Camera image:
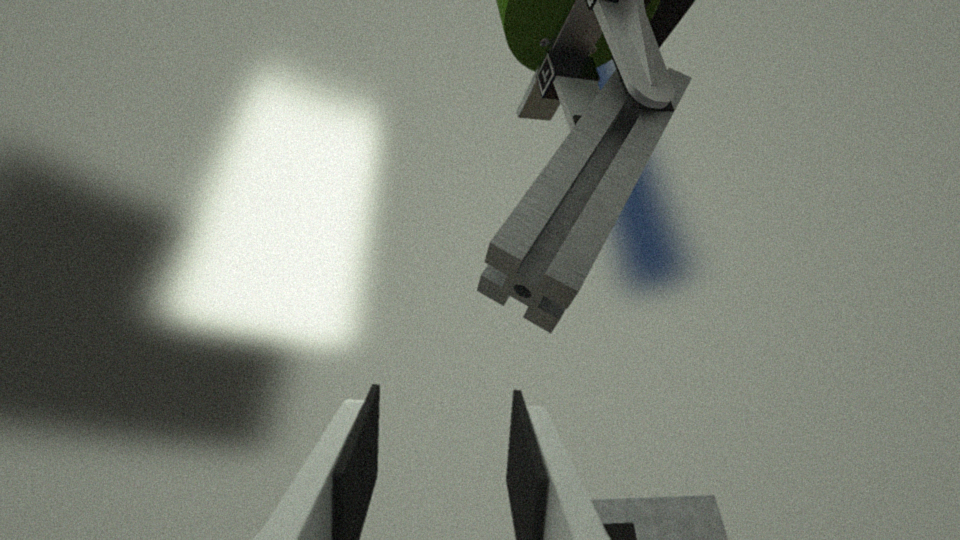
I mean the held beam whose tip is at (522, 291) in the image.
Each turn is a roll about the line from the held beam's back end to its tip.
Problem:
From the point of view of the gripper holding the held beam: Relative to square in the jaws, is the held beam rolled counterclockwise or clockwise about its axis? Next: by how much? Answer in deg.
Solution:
Clockwise, 10°
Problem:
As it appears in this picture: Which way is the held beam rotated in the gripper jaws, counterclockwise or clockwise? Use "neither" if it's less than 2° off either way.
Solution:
Counterclockwise
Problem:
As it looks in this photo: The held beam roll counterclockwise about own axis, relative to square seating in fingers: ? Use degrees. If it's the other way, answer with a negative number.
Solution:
10
